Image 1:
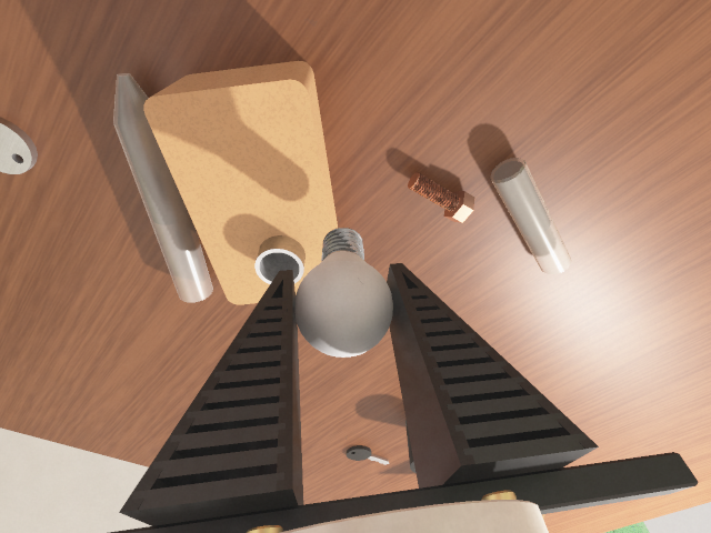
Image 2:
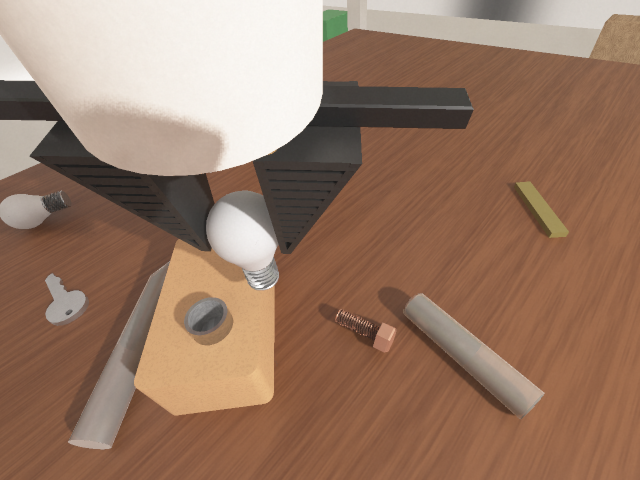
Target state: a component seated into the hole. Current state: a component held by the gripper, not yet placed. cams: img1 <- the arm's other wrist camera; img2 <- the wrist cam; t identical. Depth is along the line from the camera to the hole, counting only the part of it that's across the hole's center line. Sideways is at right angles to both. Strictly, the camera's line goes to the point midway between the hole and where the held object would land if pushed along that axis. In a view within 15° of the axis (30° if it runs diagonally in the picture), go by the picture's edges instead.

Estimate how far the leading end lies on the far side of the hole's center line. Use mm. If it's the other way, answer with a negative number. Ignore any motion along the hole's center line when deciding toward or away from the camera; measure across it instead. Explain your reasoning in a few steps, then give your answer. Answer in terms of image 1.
Image 1: leading end at (342, 243), hole at (279, 268)
Image 2: leading end at (263, 278), hole at (205, 315)
Let g be the gap along the axis, d the offset away from image 1's camera, and s the offset to the right in image 1
s ≈ 21.4 mm
In image 1 it looks -12.4 mm out along the axis: 0.63 g + 0.77 d - 0.1 s = -12.4
In image 2 it looks -0.3 mm out along the axis: 0.63 g - 0.51 d - 0.58 s = -0.3
Solving: g = 5.1 mm, d = -17.5 mm
Final answer: -17.5

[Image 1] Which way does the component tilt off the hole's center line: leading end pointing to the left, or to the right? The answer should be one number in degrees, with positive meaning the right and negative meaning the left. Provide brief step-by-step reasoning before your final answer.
Leading end at (342, 243)
30 mm back along its center line: (343, 305)
If it were straight, that would be at (344, 304)
The difference has a component of 0.3 px to the left
At about 3.6 px/mm, that's 0.3 / 3.6 = 0.1 mm
Its tail end leans asin(0.1 / 30) = 0° that way
Final answer: 0

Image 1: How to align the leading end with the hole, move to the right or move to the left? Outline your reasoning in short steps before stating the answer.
Leading end at (342, 243), hole at (279, 268)
Gap along the axis ≈ 5.0 mm
Pushed straight in, it lands at (342, 235)
Its miss has a component of 59.4 px to the right
Scale that way ≈ 2.77 px/mm
Offset = 59.4 / 2.77 = 21.4 mm
Final answer: left

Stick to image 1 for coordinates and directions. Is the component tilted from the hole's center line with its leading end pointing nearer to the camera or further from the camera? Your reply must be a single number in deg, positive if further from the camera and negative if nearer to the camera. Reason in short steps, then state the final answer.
If it were straight, the component would be seen about 34° from end-on
It's seen about 35° from end-on
Its tail end leans 35 - 34 = 1° further from the camera, so its leading end points nearer to the camera
Final answer: -1

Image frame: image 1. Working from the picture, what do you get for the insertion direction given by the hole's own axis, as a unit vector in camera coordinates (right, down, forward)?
[-0.04, -0.62, 0.79]

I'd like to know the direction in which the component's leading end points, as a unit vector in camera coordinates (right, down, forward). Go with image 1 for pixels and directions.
[-0.04, -0.62, 0.78]

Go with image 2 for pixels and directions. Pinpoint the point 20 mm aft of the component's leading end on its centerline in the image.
(252, 247)

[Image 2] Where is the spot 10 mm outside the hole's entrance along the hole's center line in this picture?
(197, 302)

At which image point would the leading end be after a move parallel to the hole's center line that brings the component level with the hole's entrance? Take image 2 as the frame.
(266, 285)
